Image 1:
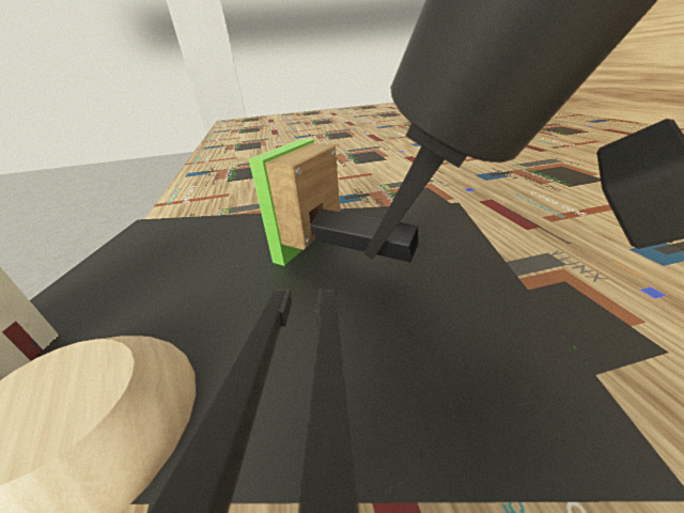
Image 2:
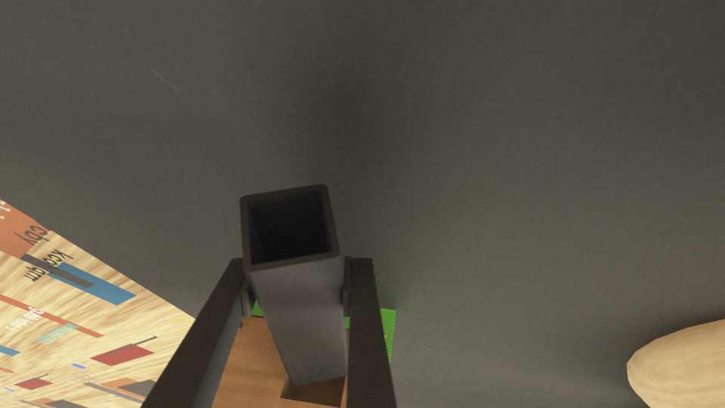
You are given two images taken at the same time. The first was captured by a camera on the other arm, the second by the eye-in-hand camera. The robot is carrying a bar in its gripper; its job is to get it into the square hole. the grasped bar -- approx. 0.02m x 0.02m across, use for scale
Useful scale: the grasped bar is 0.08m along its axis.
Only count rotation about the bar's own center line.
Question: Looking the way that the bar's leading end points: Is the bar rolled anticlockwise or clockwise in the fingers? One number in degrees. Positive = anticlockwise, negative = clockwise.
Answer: 11

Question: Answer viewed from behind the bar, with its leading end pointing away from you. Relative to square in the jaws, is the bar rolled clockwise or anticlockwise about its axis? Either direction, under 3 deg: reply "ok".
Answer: anticlockwise

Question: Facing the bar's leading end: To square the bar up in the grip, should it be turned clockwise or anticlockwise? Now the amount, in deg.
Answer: anticlockwise, 11 deg

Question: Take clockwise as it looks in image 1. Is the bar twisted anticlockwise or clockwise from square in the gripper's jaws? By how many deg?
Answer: anticlockwise, 11 deg
